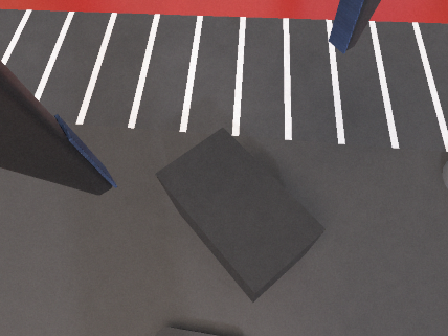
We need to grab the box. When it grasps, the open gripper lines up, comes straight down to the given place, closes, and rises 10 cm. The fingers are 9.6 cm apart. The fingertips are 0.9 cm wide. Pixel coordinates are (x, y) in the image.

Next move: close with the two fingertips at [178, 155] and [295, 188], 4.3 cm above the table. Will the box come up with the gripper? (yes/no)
no
